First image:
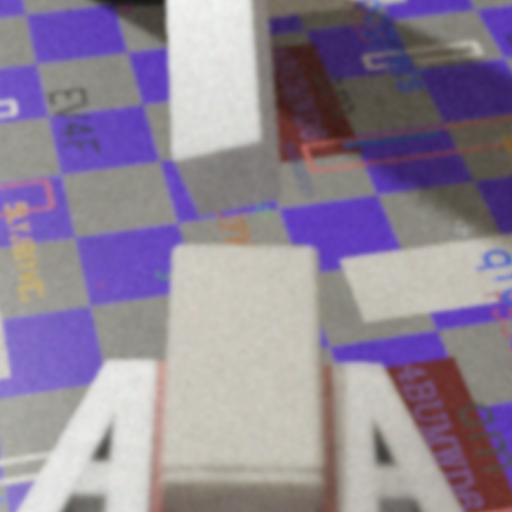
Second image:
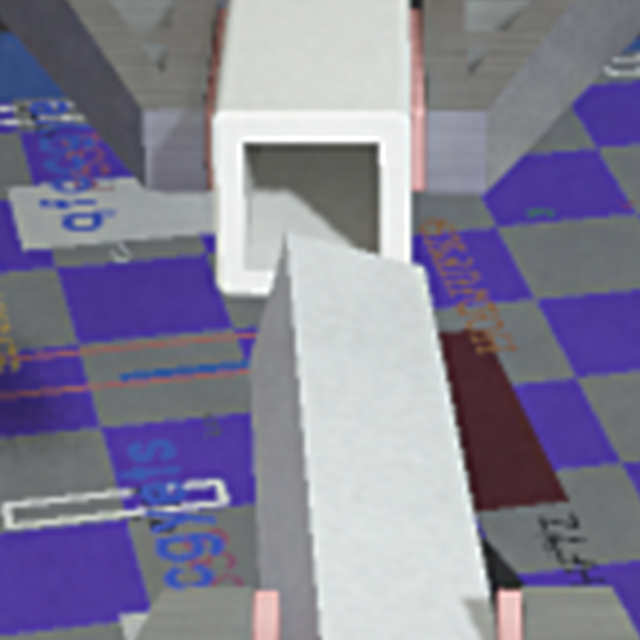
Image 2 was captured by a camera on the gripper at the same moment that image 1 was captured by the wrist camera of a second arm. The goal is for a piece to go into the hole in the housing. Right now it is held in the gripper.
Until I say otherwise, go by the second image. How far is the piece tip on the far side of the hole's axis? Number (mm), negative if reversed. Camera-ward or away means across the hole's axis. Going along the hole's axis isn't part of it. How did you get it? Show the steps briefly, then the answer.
The second image: tip at (336, 314), hole at (312, 207)
The first image: tip at (228, 179), hole at (245, 292)
Let g be the gap along the axis, d the offset away from the second image's camera, and s the offset to the right in the second image
s ≈ 1.7 mm
In the second image it looks 6.1 mm out along the axis: 0.39 g + 0.92 d - 0.01 s = 6.1
In the first image it looks 10.6 mm out along the axis: 0.73 g - 0.68 d - 0.04 s = 10.6
Solving: g = 14.9 mm, d = 0.3 mm
So: 0.3
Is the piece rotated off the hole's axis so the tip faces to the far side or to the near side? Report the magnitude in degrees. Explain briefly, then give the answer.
Tip at (336, 314)
30 mm back along its center line: (362, 530)
If it were straight, that would be at (327, 567)
The difference has a component of 37.8 px to the near side
At about 17.5 px/mm, that's 37.8 / 17.5 = 2.2 mm
Its back end leans asin(2.2 / 30) = 4° that way, so its tip points to the far side
So: 4° to the far side
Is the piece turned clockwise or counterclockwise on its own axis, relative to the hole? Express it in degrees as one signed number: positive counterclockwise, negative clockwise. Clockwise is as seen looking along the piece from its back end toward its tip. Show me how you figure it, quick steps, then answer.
Across its tip, its midline runs from (267, 297) to (403, 331)
Matched to the hole, that would run from (265, 315) to (406, 312)
So it's rolled about 16° clockwise
So: -16
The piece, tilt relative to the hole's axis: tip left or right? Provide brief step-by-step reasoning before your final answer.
Tip at (336, 314)
30 mm back along its center line: (362, 530)
If it were straight, that would be at (327, 567)
The difference has a component of 32.8 px right
At about 19.96 px/mm, that's 32.8 / 19.96 = 1.6 mm
Its back end leans asin(1.6 / 30) = 3° that way, so its tip points left
So: left
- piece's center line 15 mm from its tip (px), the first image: (222, 68)
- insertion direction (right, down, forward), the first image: [0.00, 0.77, -0.64]
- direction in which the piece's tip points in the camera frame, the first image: [0.06, 0.81, -0.58]
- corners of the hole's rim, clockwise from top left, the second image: (242, 142), (380, 143), (380, 270), (245, 270)
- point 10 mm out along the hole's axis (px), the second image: (309, 272)
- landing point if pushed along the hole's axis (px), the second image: (339, 214)
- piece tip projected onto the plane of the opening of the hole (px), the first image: (226, 296)
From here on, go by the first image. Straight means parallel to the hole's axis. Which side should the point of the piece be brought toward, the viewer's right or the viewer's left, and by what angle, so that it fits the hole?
The viewer's left, 3°
